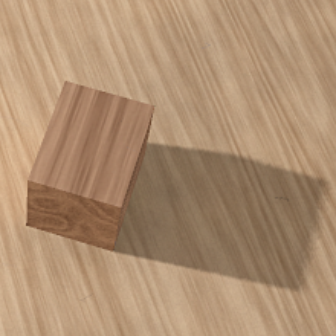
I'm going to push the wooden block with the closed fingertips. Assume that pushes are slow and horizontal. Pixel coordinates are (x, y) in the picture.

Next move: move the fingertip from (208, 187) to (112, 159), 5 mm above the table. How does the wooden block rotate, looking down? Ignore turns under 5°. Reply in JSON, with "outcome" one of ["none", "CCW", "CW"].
{"outcome": "CCW"}
